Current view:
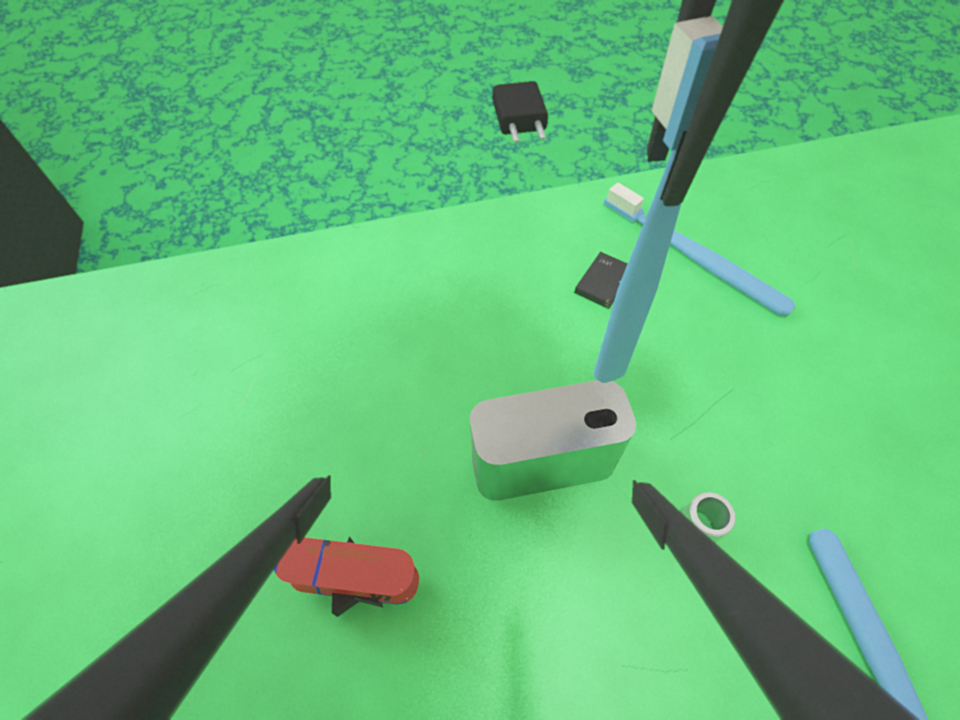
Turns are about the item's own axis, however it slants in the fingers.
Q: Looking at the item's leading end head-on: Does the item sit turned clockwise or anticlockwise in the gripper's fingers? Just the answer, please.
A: Clockwise

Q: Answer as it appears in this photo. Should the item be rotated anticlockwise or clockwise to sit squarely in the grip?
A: Clockwise

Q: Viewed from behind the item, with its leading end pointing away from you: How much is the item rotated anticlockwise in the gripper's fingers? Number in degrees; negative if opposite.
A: +13.2

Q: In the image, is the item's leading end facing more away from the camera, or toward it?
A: Away
